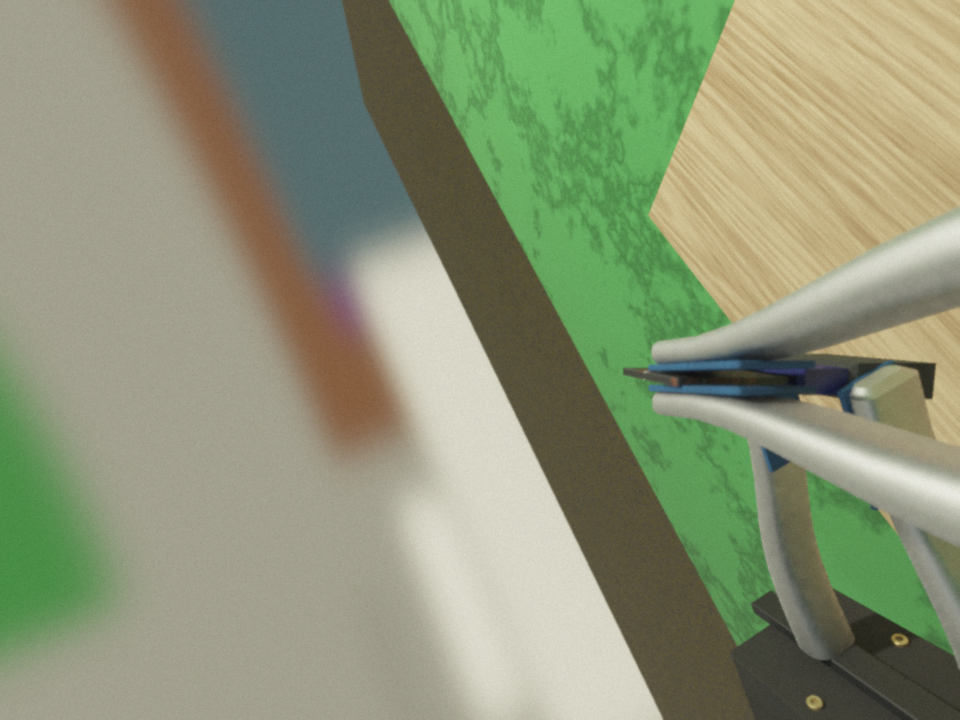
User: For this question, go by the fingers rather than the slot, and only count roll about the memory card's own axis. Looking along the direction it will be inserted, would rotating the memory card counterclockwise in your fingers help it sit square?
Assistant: Yes
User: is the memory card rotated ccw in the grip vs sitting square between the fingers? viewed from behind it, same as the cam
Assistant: no
